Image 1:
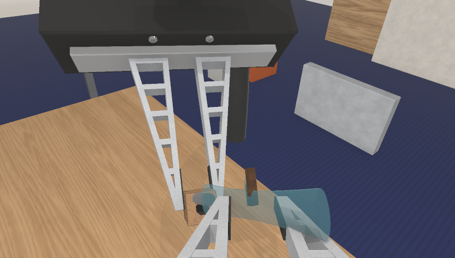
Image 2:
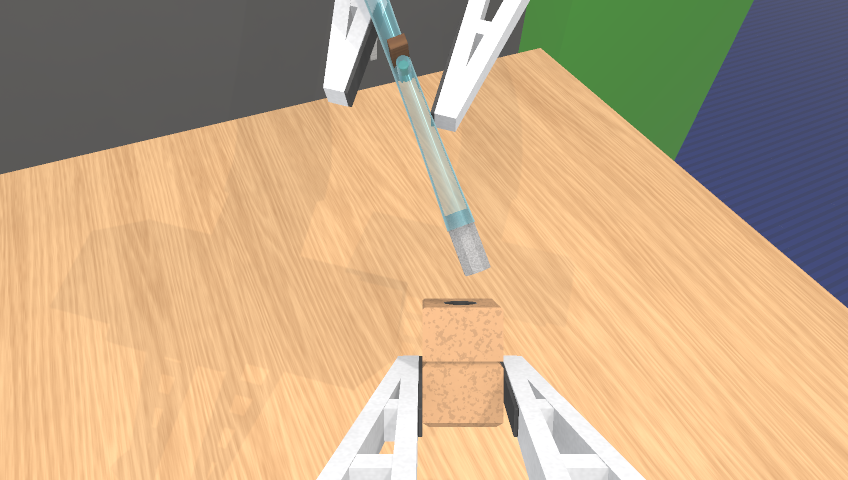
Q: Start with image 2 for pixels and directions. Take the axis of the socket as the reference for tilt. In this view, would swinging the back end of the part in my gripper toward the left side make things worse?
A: Yes
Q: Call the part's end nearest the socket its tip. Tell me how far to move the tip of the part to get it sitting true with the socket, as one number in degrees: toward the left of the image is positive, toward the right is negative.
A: 20°
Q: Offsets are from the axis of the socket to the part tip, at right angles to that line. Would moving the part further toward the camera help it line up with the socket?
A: No
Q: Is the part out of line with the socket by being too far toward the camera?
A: Yes
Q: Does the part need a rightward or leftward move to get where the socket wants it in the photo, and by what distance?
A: Leftward, 3.6 mm
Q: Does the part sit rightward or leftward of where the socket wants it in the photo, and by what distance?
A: Rightward, 3.6 mm
